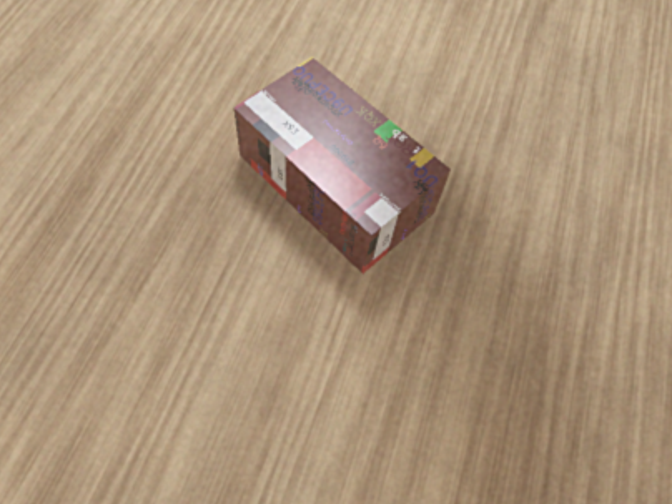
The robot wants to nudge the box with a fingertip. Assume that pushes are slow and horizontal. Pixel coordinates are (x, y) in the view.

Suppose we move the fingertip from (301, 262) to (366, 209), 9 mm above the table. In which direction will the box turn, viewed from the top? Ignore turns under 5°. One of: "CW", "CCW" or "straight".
CCW
